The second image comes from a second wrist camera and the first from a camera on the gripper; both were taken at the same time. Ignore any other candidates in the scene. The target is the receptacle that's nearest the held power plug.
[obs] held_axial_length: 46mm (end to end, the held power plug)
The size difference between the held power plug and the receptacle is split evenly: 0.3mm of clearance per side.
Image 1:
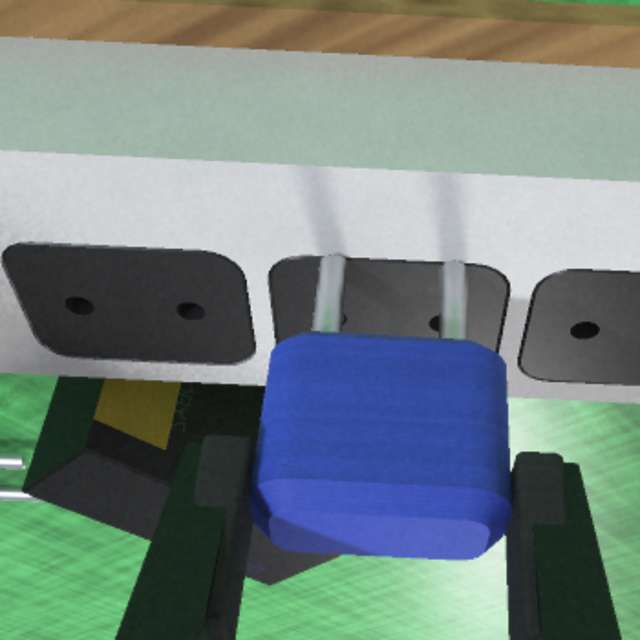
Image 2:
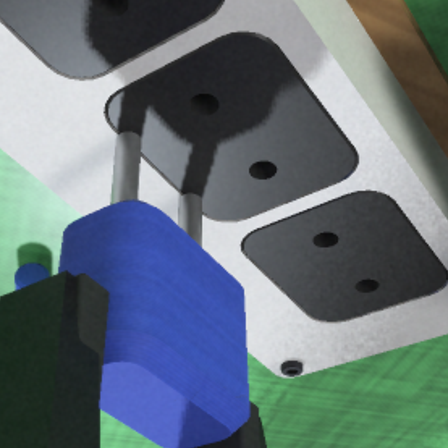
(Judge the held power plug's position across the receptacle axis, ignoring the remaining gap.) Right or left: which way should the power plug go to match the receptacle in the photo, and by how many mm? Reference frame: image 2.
Right, 12.8 mm
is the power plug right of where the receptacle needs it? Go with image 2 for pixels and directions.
no
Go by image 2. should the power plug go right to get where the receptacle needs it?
yes
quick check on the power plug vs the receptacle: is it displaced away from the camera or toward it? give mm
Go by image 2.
away from the camera, 7.8 mm
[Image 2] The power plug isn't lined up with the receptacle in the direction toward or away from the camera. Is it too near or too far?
Too far
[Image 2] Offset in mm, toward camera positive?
-7.8 mm
